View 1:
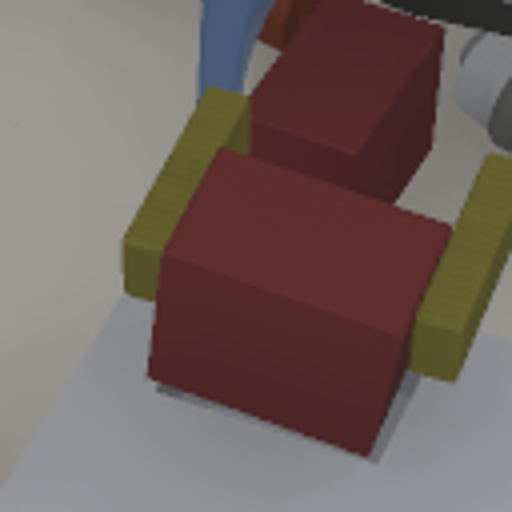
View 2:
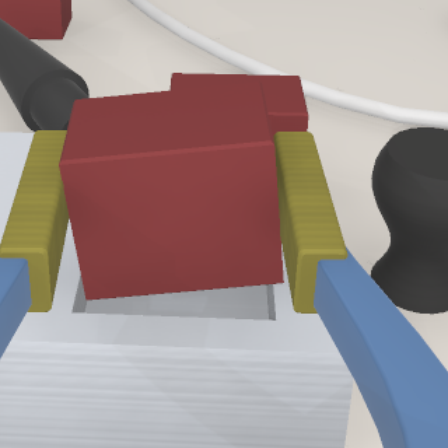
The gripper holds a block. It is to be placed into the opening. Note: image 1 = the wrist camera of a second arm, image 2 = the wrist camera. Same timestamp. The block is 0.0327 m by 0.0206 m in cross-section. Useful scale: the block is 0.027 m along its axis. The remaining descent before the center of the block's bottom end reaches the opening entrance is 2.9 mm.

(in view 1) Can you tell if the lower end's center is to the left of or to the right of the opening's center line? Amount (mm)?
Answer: 2 mm left

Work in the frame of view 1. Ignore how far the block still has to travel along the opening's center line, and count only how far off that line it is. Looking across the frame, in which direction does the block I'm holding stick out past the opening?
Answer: To the left.

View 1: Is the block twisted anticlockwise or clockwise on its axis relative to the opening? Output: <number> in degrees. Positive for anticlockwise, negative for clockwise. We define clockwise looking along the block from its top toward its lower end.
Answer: 3

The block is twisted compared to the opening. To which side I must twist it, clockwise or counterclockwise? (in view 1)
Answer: Clockwise

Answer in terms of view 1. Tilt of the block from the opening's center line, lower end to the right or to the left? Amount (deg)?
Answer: 6° left

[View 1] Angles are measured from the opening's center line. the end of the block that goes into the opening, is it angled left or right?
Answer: left

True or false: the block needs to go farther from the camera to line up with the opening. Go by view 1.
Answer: True

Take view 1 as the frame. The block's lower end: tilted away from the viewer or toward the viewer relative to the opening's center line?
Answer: away

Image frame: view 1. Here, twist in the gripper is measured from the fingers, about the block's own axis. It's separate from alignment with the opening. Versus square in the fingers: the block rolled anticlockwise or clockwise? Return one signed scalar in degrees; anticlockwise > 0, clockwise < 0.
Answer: 0
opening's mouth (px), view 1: (294, 373)
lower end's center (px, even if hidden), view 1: (281, 366)
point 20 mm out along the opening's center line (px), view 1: (298, 276)
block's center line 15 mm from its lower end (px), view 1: (296, 297)
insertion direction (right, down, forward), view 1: [0.07, 0.56, 0.82]
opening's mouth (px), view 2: (176, 273)
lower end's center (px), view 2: (184, 254)
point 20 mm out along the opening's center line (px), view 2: (177, 177)
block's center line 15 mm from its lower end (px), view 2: (174, 182)
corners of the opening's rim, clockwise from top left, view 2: (90, 232), (269, 238), (276, 320), (71, 312)
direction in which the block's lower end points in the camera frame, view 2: [0.11, 0.90, 0.43]
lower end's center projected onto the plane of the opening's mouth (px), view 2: (184, 266)
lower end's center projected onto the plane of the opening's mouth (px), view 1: (280, 379)
